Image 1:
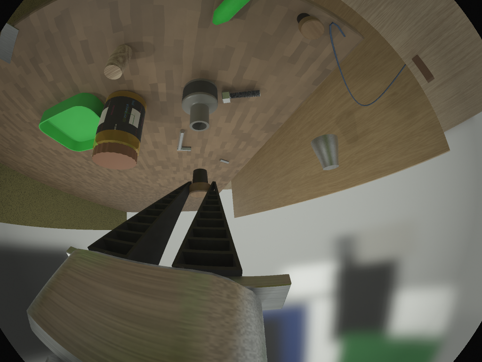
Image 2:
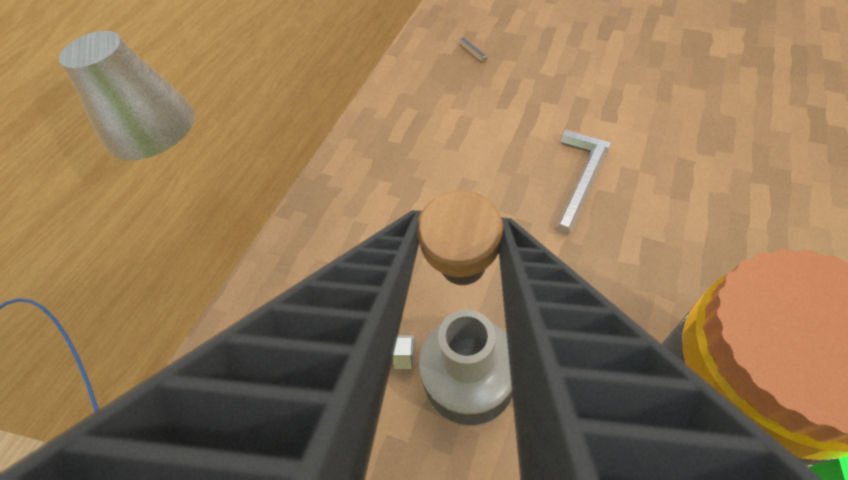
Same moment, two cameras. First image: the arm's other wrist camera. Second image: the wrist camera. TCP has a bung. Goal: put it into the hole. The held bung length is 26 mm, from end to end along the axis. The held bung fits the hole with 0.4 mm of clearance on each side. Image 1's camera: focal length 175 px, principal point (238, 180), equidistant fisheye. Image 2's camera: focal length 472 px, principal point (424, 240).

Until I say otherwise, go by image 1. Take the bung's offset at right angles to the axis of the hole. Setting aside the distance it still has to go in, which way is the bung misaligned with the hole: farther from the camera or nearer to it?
Farther
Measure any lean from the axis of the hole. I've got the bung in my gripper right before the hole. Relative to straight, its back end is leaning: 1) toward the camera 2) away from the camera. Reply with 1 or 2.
1
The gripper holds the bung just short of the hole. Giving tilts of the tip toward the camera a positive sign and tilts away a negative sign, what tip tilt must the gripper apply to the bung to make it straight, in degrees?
+7°
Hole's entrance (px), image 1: (199, 126)
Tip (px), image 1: (200, 171)
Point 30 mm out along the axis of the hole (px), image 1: (199, 149)
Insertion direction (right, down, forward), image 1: [-0.09, -0.97, 0.24]
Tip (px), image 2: (462, 263)
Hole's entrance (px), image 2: (466, 335)
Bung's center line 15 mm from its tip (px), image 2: (460, 242)
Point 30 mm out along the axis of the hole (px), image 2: (464, 302)
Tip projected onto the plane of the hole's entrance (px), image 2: (466, 332)
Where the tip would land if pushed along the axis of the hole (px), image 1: (199, 126)
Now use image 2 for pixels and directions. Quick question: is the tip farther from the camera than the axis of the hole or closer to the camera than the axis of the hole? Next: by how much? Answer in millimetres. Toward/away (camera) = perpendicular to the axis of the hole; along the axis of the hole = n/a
1.3 mm farther
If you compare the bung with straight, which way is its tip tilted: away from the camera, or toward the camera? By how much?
Away from the camera, 7 degrees
